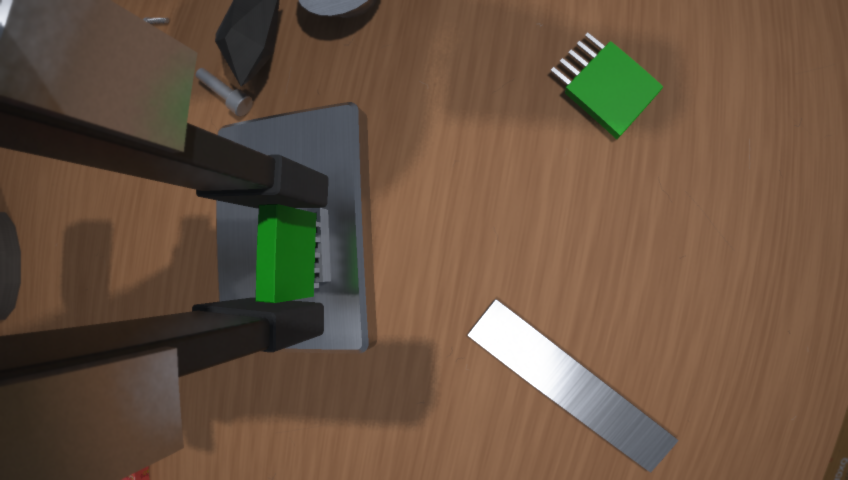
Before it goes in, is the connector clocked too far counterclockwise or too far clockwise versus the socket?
clockwise
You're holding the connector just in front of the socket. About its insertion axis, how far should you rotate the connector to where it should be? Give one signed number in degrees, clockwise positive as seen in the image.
-5°
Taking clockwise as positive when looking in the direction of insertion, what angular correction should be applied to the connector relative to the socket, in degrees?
-5°
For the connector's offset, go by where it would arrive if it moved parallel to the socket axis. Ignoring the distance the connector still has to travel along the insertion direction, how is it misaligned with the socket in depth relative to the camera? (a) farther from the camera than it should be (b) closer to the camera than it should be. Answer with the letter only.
b
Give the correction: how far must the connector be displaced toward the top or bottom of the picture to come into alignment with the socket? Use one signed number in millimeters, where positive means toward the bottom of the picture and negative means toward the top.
-3.3 mm
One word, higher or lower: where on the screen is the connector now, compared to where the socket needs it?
lower
